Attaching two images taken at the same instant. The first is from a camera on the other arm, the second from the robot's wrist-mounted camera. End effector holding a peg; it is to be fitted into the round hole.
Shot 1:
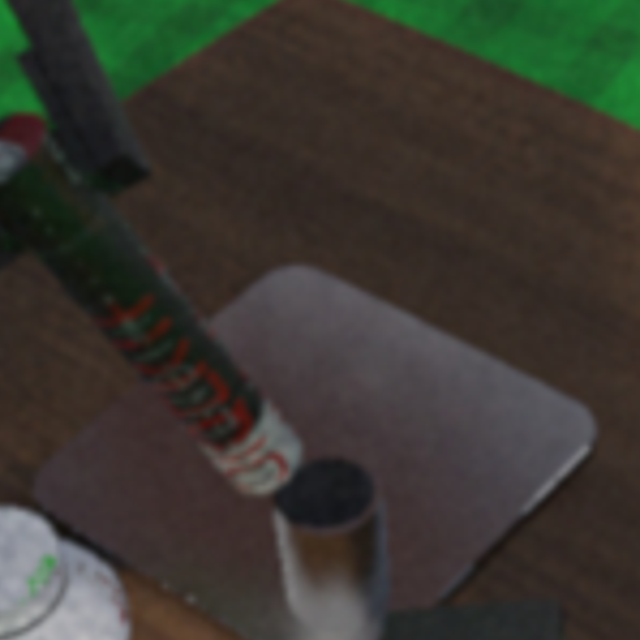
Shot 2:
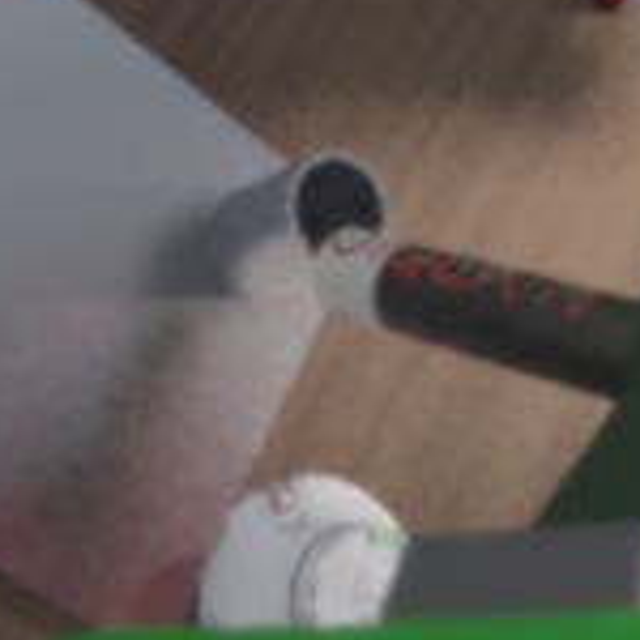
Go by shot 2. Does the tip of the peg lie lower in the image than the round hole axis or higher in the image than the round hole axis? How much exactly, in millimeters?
9 mm lower
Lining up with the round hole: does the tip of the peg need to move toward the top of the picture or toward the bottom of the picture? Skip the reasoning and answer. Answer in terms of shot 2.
up
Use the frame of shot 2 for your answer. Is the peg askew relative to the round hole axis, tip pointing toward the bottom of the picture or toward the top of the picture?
up
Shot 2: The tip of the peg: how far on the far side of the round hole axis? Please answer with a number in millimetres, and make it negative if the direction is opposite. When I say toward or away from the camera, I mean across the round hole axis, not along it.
-6
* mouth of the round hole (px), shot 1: (327, 492)
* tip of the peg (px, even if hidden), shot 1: (269, 465)
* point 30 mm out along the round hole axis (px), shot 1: (313, 367)
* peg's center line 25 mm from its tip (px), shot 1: (200, 382)
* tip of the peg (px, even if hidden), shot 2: (341, 271)
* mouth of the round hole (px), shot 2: (339, 209)
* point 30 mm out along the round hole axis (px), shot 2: (454, 166)
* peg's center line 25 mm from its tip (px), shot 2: (455, 303)
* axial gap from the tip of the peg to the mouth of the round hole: 4 mm
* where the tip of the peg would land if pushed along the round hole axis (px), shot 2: (328, 275)
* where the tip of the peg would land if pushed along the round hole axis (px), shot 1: (271, 479)
